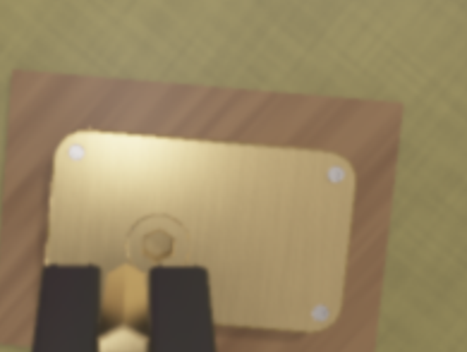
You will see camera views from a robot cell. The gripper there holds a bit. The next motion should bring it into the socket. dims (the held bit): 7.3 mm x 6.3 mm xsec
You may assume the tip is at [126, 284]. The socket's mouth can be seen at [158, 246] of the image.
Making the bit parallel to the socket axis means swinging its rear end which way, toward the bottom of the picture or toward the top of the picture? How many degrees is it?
0°
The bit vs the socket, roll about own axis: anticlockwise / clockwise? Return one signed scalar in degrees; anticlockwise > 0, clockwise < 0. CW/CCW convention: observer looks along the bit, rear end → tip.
4
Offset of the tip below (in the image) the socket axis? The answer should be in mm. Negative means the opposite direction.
-4
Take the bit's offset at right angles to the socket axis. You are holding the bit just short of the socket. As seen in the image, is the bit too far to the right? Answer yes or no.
No
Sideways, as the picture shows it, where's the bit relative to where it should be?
Too far left
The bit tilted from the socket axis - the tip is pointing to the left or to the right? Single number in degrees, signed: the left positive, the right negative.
0
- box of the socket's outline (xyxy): [144, 231, 173, 261]
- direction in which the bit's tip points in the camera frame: [0.02, -0.09, 1.00]
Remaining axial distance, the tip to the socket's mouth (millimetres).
Hard to tell when looking along the axis: probably 45 to 66 mm. A side view would settle it.
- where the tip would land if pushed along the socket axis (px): [126, 229]
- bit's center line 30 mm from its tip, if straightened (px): [125, 333]
